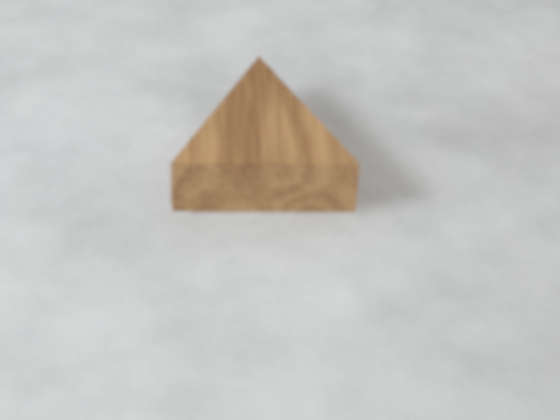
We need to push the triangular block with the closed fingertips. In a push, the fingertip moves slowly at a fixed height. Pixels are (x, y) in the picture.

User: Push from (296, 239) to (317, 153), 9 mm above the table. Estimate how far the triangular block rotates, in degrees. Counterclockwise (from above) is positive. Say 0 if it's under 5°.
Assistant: 38
